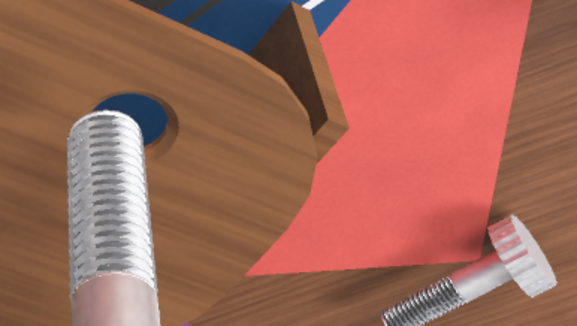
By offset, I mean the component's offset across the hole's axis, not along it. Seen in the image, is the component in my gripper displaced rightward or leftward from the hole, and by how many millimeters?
Leftward, 3 mm
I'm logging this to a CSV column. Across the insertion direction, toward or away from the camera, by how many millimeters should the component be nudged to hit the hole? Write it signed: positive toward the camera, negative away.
-5
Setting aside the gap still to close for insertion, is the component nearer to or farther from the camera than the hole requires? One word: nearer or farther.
nearer
